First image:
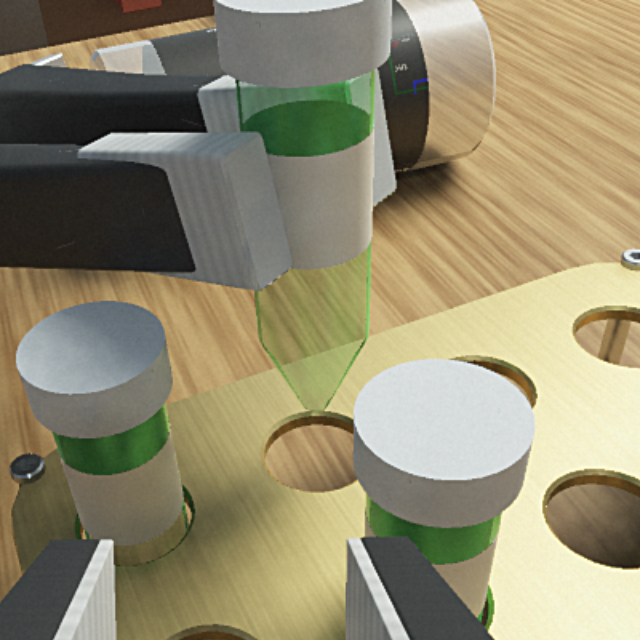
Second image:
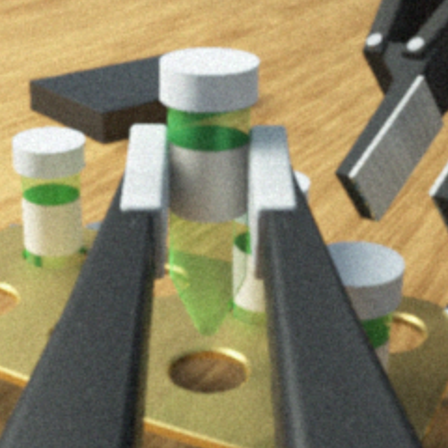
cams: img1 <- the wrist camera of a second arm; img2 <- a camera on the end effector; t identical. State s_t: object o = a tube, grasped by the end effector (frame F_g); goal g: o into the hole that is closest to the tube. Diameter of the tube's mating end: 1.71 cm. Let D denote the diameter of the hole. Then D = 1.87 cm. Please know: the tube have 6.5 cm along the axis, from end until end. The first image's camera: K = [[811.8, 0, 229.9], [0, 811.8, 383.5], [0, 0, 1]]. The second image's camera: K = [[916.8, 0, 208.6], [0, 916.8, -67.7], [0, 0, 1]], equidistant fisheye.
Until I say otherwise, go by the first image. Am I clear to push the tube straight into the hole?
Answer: Yes. It's lined up and straight, so slide it straight in.
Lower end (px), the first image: (315, 403)
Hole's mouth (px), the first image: (316, 449)
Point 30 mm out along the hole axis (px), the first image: (313, 310)
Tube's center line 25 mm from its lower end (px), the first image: (311, 278)
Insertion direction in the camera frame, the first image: [0.09, 0.75, 0.65]
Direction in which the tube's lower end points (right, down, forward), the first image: [0.09, 0.75, 0.65]
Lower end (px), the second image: (208, 331)
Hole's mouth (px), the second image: (208, 369)
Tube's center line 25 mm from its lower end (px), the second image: (208, 235)
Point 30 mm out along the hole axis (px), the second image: (208, 259)
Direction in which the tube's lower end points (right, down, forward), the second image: [0.00, 0.99, 0.12]
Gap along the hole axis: 11 mm
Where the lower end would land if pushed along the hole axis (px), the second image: (208, 369)
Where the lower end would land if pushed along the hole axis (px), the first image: (316, 449)
